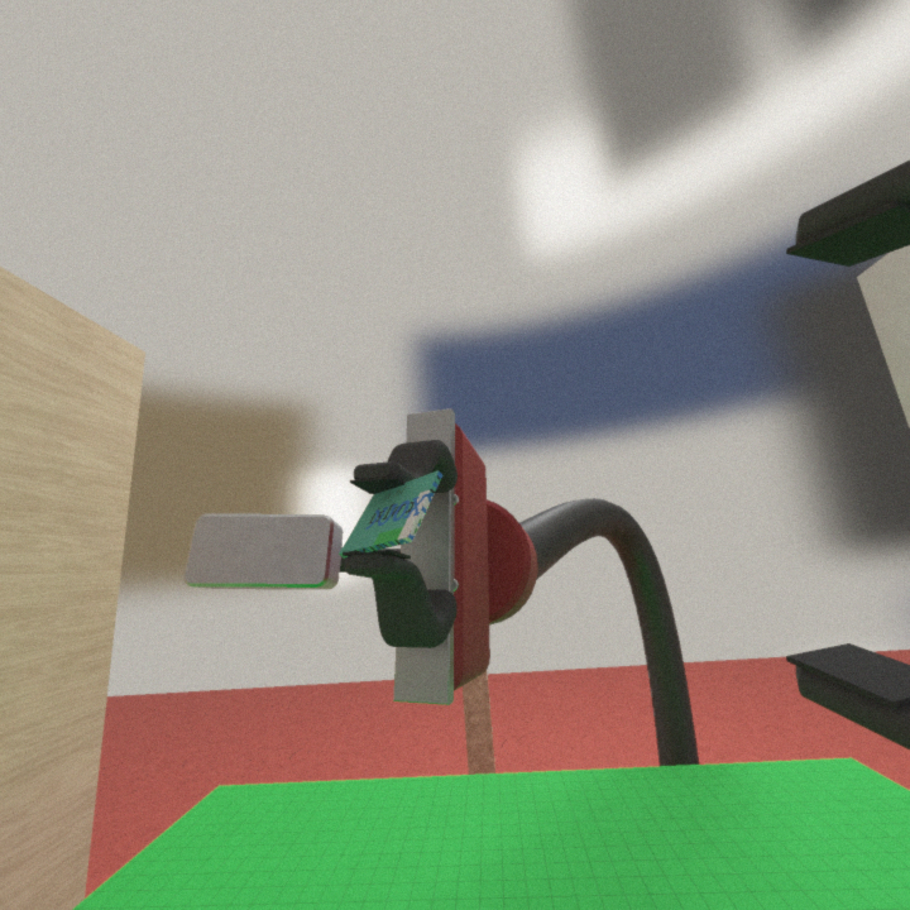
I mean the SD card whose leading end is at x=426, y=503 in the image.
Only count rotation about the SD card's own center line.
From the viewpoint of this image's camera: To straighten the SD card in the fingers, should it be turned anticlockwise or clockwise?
Anticlockwise

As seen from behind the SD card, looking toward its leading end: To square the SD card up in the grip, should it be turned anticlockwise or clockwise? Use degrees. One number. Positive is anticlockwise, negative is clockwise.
-29

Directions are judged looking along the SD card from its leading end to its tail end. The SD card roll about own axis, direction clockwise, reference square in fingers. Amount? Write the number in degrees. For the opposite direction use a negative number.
29

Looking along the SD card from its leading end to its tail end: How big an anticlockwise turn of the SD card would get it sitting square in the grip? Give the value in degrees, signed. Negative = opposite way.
29
